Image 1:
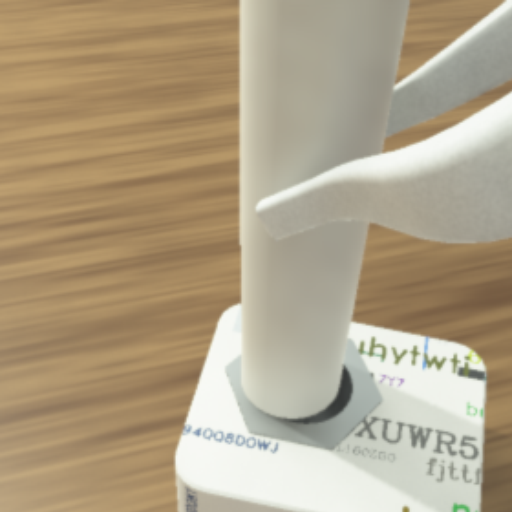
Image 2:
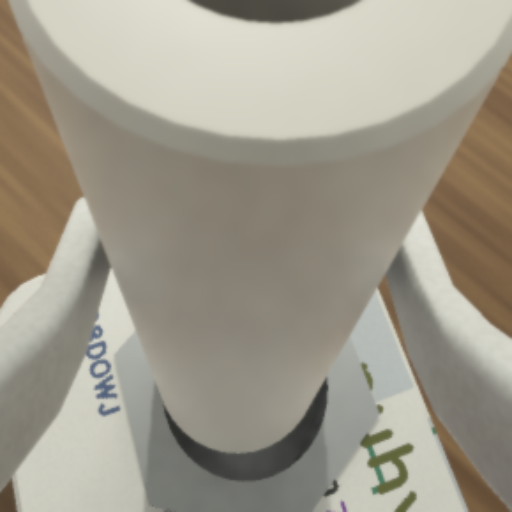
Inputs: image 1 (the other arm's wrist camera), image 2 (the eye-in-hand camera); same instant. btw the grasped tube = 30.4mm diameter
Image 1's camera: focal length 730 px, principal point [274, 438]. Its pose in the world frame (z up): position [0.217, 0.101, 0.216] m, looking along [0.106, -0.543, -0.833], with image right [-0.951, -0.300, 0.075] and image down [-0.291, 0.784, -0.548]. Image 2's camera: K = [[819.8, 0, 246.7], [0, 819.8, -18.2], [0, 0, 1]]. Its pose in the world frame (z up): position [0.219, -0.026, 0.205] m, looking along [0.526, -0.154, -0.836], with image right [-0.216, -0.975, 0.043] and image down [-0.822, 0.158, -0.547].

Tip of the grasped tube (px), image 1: [290, 378]
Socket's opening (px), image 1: [303, 382]
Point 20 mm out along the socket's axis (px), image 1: [311, 340]
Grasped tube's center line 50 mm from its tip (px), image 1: [301, 254]
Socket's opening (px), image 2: [245, 384]
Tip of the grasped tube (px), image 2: [237, 359]
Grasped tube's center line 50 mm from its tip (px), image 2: [242, 287]
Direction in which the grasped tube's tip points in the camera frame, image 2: [-0.02, 0.57, 0.82]
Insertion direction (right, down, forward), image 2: [-0.04, 0.55, 0.84]
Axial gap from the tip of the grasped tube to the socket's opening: 1 mm
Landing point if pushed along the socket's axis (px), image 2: [237, 360]
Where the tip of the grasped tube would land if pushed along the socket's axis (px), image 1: [290, 380]
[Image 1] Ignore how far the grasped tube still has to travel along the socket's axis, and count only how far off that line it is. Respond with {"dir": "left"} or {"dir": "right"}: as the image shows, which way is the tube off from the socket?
{"dir": "left"}
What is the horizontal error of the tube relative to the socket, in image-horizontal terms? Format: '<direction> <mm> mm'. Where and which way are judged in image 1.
left 4 mm
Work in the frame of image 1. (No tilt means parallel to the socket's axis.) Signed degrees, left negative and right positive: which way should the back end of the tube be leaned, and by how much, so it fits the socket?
+2°
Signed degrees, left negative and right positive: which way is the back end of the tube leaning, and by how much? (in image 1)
-2°
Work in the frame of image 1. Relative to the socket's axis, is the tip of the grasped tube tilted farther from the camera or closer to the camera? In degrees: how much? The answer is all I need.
0°
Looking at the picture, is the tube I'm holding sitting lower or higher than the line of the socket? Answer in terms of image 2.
higher
